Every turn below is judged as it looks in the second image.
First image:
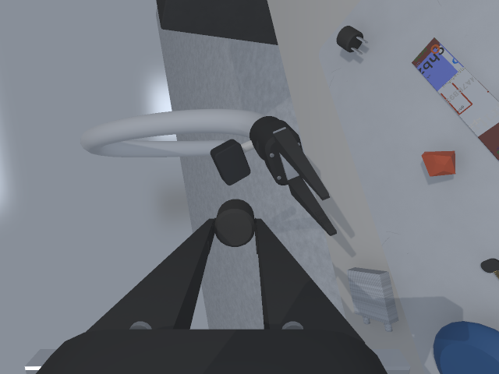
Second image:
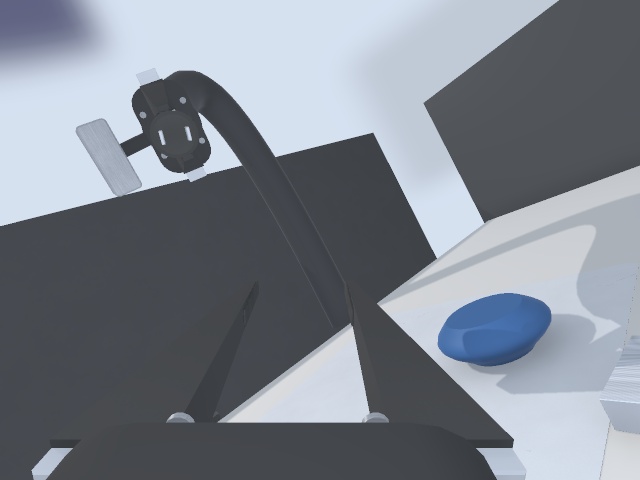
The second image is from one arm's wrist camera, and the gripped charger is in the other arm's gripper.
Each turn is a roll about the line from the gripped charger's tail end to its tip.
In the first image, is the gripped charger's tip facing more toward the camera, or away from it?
away
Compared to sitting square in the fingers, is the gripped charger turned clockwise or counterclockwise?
clockwise
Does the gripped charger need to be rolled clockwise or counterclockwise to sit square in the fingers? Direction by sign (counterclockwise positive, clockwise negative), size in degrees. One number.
12
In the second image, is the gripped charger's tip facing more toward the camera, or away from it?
toward
